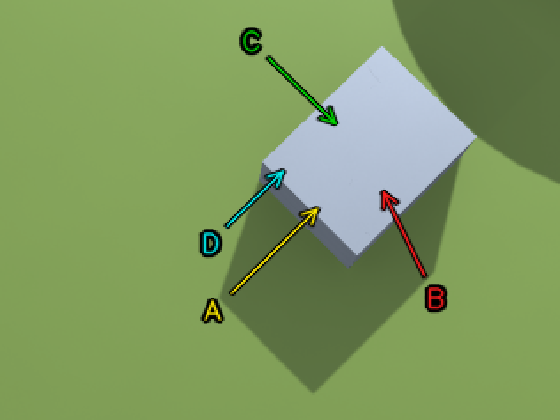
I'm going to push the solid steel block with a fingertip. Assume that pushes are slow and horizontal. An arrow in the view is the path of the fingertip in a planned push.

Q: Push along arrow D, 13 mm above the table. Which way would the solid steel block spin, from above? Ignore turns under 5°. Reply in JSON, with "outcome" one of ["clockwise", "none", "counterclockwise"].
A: {"outcome": "clockwise"}
